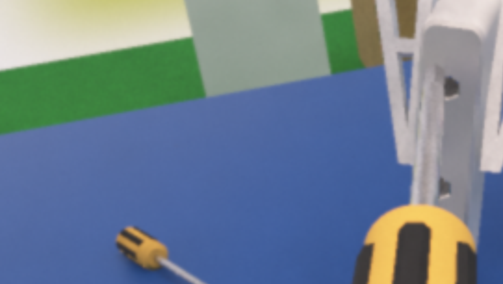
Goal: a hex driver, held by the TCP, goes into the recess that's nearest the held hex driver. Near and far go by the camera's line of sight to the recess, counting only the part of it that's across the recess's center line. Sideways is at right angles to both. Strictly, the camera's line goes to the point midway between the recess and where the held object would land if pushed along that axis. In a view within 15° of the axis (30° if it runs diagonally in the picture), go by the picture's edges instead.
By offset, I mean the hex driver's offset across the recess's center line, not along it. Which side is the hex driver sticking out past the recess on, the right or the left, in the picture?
left
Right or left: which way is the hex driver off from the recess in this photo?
It's off to the left.
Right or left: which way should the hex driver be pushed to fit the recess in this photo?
It should be pushed to the right.
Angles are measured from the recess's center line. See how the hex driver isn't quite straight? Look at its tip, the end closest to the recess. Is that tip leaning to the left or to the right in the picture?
Left
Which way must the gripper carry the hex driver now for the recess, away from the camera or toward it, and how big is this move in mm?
Away from the camera, 1.8 mm.
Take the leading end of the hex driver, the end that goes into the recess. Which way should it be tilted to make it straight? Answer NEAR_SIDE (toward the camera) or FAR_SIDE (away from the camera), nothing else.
NEAR_SIDE
